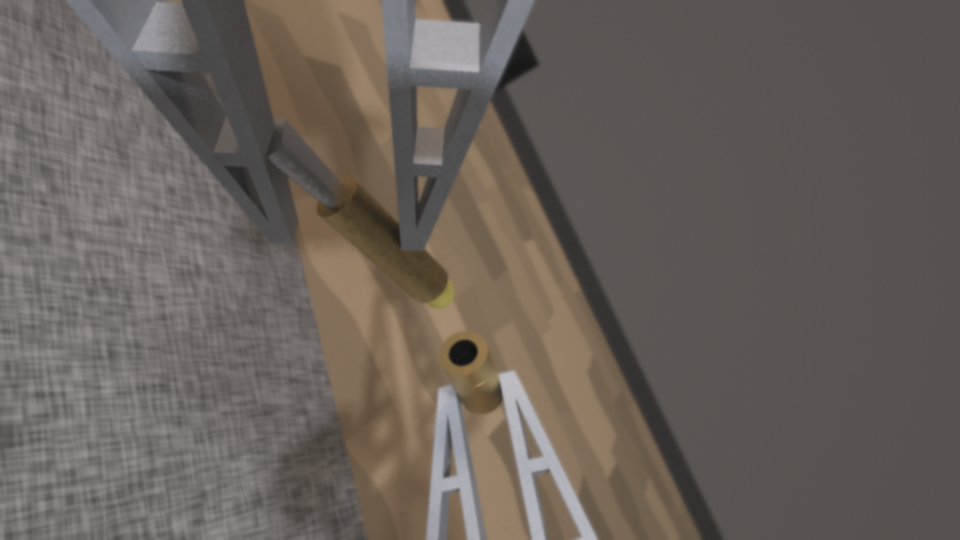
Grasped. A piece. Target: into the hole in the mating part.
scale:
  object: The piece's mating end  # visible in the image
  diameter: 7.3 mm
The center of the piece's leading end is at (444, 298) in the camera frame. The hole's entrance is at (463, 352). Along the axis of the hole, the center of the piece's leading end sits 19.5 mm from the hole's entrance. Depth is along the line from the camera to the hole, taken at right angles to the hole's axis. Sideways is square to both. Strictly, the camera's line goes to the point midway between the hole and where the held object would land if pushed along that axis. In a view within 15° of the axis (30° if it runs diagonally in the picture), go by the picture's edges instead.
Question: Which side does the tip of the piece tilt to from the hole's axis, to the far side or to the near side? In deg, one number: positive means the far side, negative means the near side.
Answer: -8

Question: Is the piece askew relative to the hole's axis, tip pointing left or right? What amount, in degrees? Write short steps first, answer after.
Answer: Tip at (444, 298)
50 mm back along its center line: (291, 153)
If it were straight, that would be at (367, 132)
The difference has a component of 80.6 px left
At about 5.96 px/mm, that's 80.6 / 5.96 = 13.5 mm
Its back end leans asin(13.5 / 50) = 16° that way, so its tip points right
=> 16° right

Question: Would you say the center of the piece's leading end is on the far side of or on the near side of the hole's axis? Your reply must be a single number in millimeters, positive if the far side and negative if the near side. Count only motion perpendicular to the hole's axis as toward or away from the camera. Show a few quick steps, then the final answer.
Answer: Tip at (444, 298), hole at (463, 352)
Gap along the axis ≈ 19.5 mm
Pushed straight in, it lands at (463, 340)
Its miss has a component of 10.9 px to the far side
Scale that way ≈ 3.39 px/mm
Offset = 10.9 / 3.39 = 3.2 mm
=> 3.2

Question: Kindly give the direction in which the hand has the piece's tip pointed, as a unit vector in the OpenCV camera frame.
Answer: [0.50, 0.53, 0.69]

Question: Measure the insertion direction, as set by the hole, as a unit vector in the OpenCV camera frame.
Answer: [0.21, 0.59, 0.78]
